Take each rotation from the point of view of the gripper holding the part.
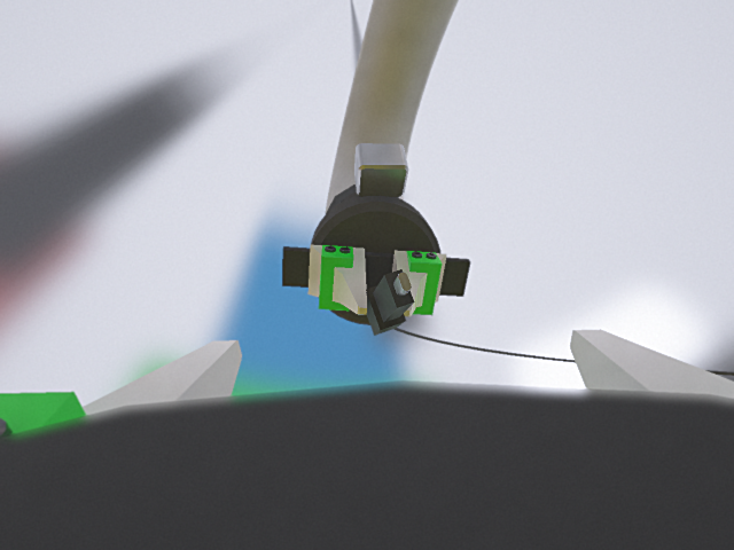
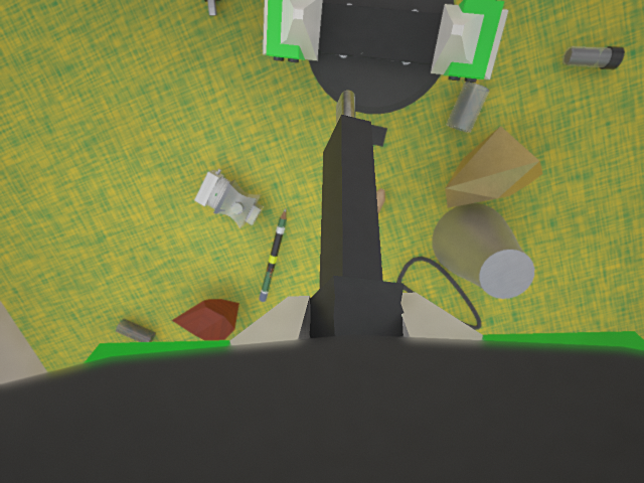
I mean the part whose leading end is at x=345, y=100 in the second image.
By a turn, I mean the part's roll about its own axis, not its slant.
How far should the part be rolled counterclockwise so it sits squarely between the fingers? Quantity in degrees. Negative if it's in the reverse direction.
21.8

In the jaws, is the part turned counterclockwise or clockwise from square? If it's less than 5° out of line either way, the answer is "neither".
Clockwise

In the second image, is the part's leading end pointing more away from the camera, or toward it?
Away
